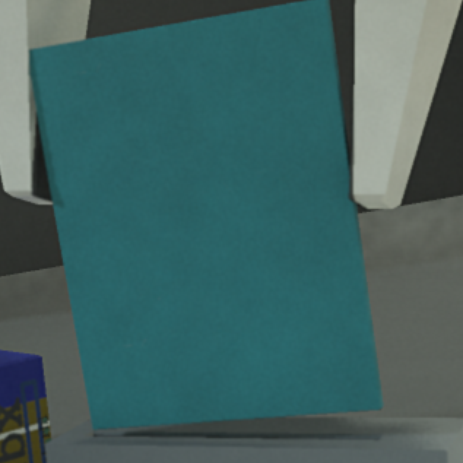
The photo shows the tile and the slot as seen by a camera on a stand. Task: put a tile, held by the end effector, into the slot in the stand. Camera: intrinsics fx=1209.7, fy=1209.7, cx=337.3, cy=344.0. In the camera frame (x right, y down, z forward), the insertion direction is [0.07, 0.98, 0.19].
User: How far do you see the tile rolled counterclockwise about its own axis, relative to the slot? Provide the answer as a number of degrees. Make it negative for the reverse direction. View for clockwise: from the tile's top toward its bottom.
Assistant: 0
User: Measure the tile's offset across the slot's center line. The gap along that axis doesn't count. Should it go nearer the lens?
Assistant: No
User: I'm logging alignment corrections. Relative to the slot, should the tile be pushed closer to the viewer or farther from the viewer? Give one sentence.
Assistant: It should be pushed farther from the viewer.
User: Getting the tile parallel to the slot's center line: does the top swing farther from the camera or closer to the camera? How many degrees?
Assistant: Closer, 2°
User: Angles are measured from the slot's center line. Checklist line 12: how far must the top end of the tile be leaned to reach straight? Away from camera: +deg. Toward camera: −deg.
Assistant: -2°
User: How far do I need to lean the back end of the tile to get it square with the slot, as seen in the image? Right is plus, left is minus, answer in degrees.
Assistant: 4°
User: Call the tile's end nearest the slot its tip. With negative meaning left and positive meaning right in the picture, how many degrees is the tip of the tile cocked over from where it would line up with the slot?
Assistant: 4°
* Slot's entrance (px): [229, 435]
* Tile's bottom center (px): [233, 419]
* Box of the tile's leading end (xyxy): [94, 407, 381, 430]
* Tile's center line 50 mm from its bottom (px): [195, 176]
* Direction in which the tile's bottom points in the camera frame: [0.14, 0.98, 0.17]
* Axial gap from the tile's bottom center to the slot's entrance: 4.1 mm
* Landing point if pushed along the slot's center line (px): [235, 438]
